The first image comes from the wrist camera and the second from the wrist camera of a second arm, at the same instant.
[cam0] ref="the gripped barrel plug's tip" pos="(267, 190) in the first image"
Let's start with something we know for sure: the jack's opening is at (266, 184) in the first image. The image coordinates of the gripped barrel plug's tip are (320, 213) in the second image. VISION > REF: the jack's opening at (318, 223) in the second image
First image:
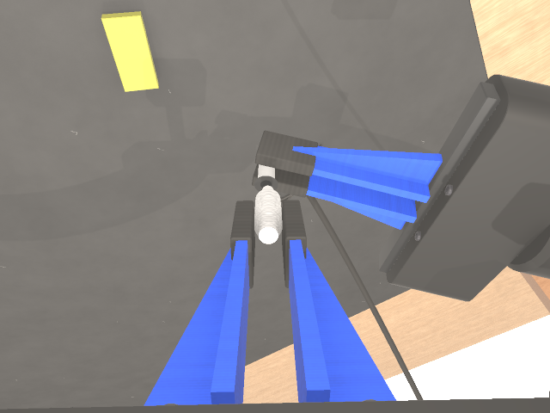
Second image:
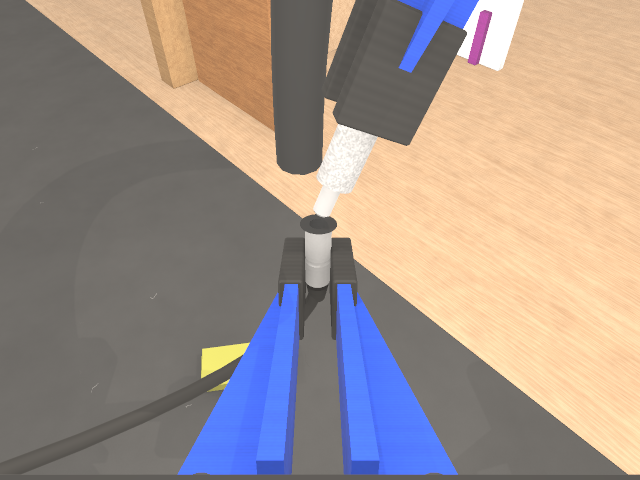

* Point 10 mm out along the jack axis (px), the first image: (265, 199)
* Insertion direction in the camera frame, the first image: [0.01, -0.71, 0.70]
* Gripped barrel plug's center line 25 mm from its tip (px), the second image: (353, 139)
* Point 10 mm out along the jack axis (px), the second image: (319, 195)
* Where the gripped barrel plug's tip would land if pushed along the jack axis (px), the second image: (320, 225)
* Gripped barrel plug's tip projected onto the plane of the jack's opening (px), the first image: (268, 184)
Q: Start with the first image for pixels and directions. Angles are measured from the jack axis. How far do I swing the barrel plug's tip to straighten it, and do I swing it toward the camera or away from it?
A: 20°, toward the camera
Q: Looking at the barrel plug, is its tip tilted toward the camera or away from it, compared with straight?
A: away
